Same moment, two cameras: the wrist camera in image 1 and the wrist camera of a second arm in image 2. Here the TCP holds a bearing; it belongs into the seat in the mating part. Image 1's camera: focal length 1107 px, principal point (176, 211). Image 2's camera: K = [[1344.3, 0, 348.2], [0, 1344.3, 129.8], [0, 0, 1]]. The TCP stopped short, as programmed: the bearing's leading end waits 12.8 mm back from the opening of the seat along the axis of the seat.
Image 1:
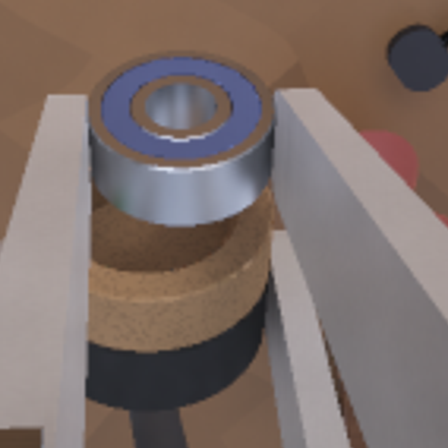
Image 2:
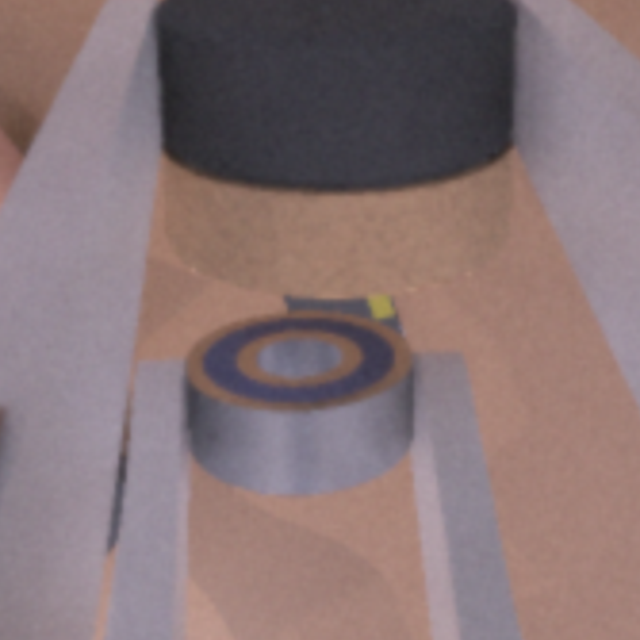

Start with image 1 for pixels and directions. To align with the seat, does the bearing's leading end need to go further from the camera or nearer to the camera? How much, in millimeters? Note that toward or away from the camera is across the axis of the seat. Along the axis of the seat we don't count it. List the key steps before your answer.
Image 1: leading end at (181, 161), seat at (147, 206)
Image 2: leading end at (299, 357), seat at (337, 228)
Let g be the gap along the axis, d the offset away from image 1's camera, and s the offset to the right in image 1
s ≈ 4.9 mm
In image 1 it looks 6.0 mm out along the axis: 0.73 g + 0.68 d - 0.01 s = 6.0
In image 2 it looks 13.8 mm out along the axis: 0.93 g - 0.36 d + 0.04 s = 13.8
Solving: g = 12.8 mm, d = -4.8 mm
Answer: 4.8 mm further
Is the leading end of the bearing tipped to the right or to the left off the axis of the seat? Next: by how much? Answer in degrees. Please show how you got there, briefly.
Leading end at (181, 161)
10 mm back along its center line: (180, 103)
If it were straight, that would be at (182, 102)
The difference has a component of 1.0 px to the left
At about 7.73 px/mm, that's 1.0 / 7.73 = 0.1 mm
Its back end leans asin(0.1 / 10) = 1° that way, so its leading end points to the right
Answer: 1 degree right
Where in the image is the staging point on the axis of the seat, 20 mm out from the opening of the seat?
(144, 97)
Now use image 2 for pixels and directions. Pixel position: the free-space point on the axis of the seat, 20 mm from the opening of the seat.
(339, 392)
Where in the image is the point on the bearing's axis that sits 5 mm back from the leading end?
(300, 399)
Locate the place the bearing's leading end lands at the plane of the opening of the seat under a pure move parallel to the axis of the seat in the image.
(297, 247)
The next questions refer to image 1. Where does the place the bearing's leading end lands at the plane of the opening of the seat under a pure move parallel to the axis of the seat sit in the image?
(180, 228)
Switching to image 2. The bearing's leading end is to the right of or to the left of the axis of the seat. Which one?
Left
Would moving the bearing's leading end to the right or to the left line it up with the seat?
Right
